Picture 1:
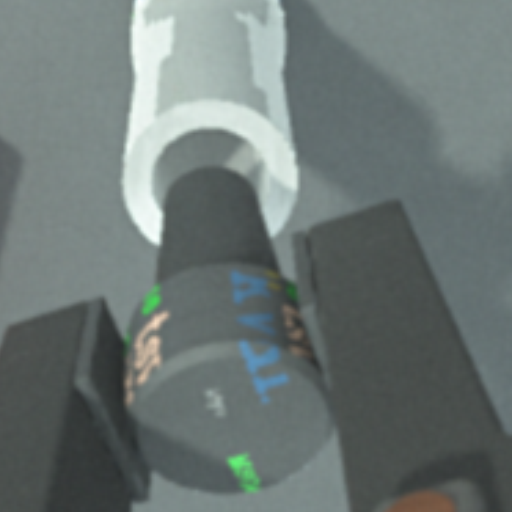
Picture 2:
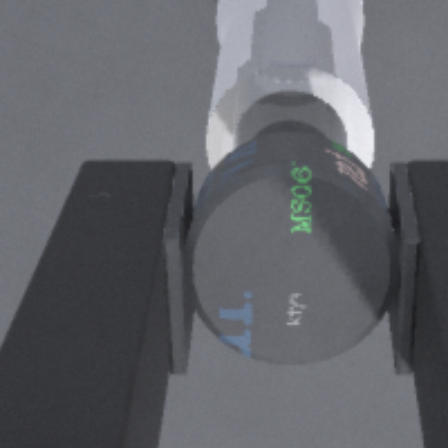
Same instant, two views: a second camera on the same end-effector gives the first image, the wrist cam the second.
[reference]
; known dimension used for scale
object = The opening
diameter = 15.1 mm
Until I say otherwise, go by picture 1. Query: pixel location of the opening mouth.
(210, 183)
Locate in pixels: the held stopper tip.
(211, 207)
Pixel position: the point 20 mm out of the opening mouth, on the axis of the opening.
(211, 259)
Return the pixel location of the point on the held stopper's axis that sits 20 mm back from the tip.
(221, 310)
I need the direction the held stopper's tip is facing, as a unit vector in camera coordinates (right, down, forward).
[-0.06, -0.67, 0.74]
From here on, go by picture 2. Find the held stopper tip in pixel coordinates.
(289, 165)
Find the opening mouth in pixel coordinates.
(290, 145)
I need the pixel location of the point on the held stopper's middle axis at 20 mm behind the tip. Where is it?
(290, 213)
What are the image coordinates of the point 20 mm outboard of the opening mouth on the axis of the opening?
(290, 212)
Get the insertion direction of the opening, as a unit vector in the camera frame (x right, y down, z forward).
[0.00, -0.48, 0.88]
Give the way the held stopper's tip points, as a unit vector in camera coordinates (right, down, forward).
[0.00, -0.34, 0.94]
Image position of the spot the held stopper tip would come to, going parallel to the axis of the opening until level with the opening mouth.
(289, 144)
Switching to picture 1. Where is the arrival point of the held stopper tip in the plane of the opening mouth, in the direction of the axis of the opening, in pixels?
(210, 184)
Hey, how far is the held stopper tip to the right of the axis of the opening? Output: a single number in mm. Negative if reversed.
0.0
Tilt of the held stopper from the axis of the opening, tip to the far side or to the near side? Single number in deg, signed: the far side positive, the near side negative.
-8.4
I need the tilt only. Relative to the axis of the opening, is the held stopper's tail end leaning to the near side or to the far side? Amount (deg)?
8.4 degrees to the far side
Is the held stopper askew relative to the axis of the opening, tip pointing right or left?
Left
